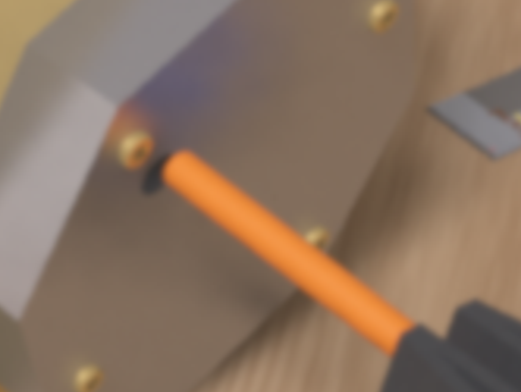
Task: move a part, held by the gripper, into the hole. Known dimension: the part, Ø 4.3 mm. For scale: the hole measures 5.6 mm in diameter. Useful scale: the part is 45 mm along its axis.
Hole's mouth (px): (158, 174)
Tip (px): (175, 165)
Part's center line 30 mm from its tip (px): (375, 319)
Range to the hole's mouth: 22.5 cm
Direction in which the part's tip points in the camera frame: [-0.61, -0.59, 0.53]
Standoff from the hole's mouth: 2.0 mm
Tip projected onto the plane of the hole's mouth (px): (162, 156)
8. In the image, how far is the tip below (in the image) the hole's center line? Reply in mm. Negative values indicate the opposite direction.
-1.9
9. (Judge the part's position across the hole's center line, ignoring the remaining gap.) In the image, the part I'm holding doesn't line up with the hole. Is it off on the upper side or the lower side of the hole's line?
upper
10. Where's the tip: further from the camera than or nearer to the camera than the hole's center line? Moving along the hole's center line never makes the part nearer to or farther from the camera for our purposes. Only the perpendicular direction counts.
Nearer
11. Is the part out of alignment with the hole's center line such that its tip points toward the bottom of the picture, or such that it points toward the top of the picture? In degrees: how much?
Up, 2°
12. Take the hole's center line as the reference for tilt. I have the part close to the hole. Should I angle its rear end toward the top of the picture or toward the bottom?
Top
